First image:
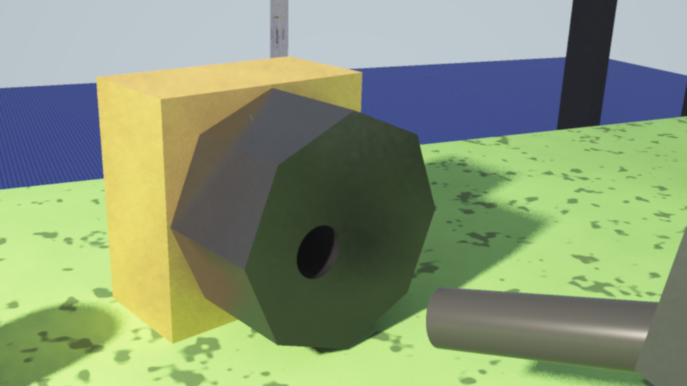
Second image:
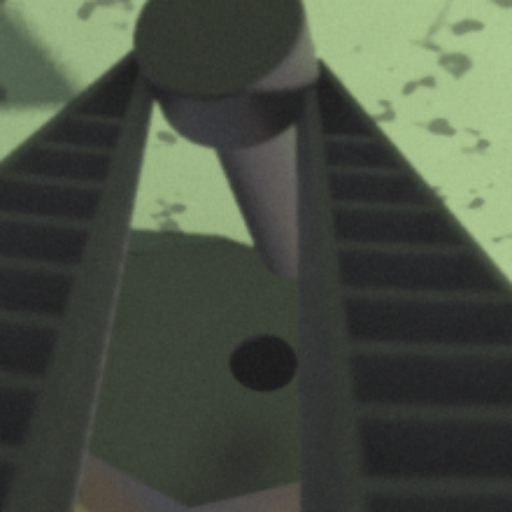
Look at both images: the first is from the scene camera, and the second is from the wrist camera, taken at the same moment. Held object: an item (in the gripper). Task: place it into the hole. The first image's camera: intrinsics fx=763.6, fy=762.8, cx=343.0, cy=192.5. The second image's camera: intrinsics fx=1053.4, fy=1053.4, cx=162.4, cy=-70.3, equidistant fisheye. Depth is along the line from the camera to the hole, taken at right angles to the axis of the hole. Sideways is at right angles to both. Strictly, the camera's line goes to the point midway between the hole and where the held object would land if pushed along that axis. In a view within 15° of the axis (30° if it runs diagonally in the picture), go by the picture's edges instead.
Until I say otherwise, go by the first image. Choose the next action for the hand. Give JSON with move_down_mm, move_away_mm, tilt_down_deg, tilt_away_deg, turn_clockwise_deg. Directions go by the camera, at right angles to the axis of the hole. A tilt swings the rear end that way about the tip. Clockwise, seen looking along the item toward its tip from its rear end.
{"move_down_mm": -1.2, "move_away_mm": 1.2, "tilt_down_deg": 18, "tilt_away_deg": -4, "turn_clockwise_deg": 0}
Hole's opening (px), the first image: (318, 252)
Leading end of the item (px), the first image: (440, 317)
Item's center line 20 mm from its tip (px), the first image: (524, 325)
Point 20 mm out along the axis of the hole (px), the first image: (370, 277)
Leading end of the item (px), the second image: (293, 244)
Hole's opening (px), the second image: (263, 362)
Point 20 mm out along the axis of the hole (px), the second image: (272, 314)
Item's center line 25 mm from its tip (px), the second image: (272, 184)
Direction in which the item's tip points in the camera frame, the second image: [0.24, 0.65, 0.72]
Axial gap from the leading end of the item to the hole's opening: 44.7 mm
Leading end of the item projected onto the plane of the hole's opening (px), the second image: (271, 361)
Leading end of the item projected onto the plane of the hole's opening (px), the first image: (313, 255)
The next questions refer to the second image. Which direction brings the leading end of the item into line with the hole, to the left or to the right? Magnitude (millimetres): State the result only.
1.7 mm left
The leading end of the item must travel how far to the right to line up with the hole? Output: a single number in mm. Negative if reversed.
-1.7
